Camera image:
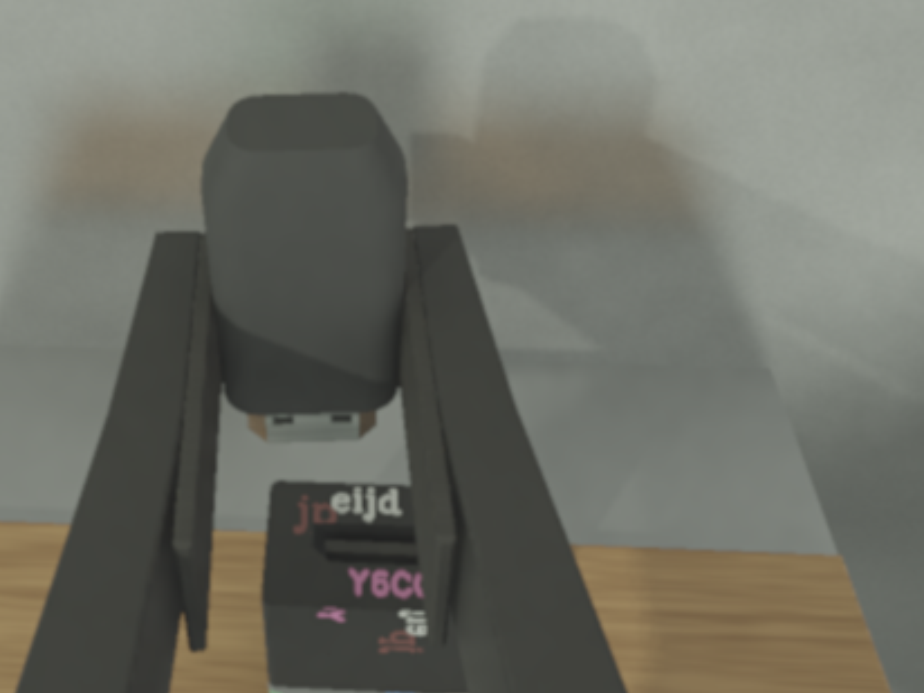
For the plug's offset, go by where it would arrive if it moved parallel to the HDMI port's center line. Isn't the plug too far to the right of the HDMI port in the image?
No

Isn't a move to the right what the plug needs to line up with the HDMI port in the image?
Yes

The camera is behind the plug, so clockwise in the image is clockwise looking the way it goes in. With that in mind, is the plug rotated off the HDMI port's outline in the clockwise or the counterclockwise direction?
It's rotated off in the counterclockwise direction.

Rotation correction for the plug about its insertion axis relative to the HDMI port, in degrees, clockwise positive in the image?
+4

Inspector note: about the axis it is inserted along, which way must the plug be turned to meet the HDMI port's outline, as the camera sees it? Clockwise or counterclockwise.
clockwise

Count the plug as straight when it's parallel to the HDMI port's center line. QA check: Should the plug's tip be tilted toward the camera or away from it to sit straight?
The tip should be tilted 2° toward the camera.

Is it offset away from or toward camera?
Away
